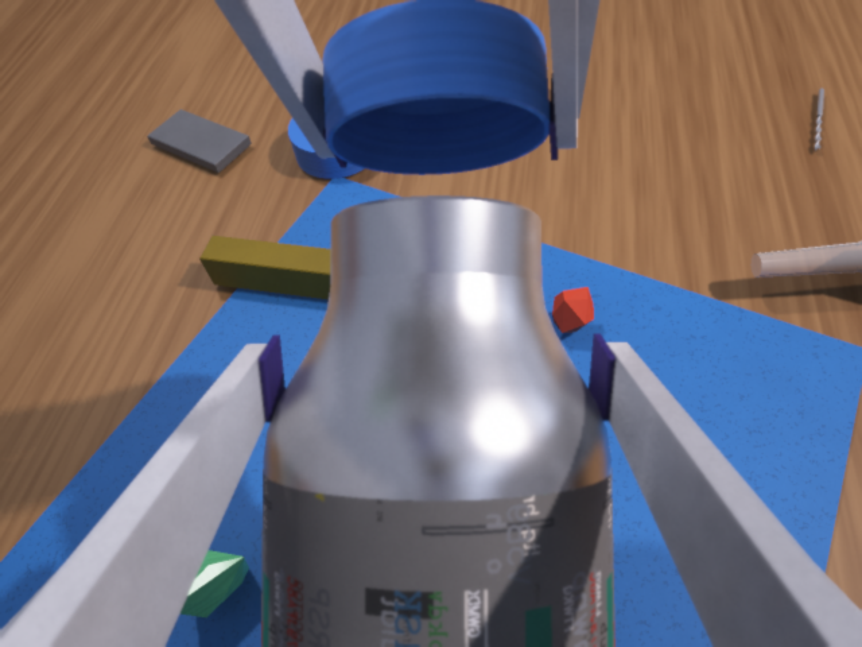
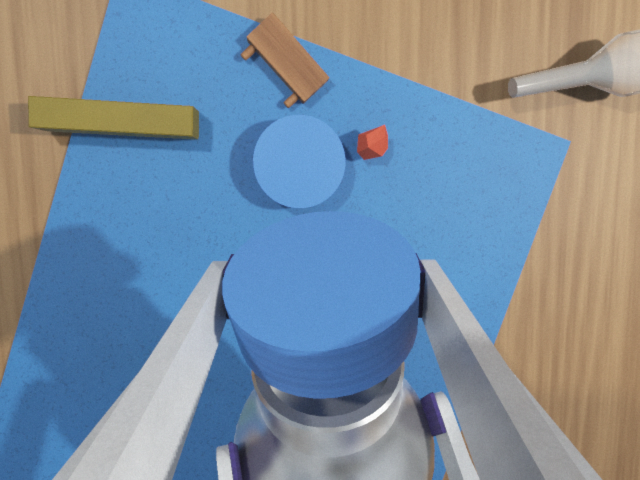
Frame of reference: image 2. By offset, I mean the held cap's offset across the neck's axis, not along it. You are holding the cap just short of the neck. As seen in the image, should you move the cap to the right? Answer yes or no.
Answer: No

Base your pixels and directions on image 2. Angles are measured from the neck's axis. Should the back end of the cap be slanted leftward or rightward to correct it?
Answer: It should be slanted rightward.

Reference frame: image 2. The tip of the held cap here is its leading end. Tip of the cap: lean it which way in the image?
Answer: Left
